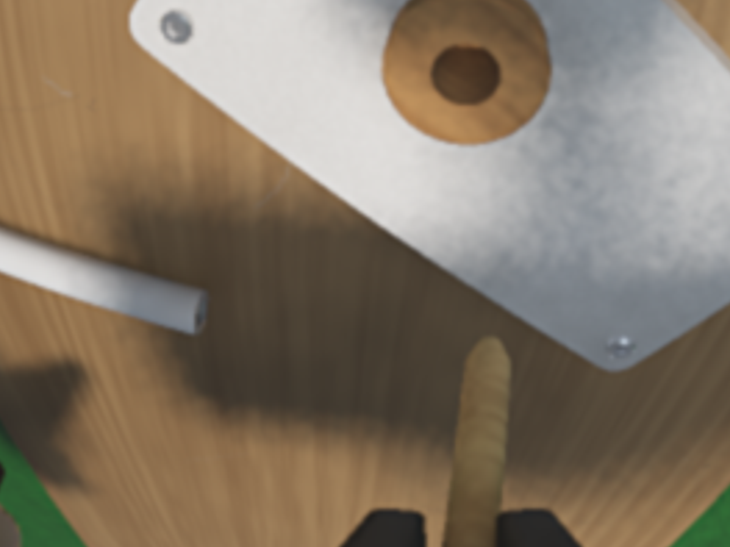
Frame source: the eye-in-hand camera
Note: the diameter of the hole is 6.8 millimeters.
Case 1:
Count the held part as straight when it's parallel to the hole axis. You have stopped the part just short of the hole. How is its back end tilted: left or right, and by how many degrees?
Left, 3°

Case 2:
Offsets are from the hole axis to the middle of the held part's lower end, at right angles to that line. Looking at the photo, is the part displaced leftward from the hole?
No

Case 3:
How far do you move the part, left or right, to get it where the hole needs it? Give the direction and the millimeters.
4 mm left

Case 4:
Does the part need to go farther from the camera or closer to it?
Closer to the camera, by 39 mm.

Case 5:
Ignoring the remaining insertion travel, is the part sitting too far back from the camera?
Yes.

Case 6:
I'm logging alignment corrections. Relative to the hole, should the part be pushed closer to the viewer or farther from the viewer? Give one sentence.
It should be pushed closer to the viewer.
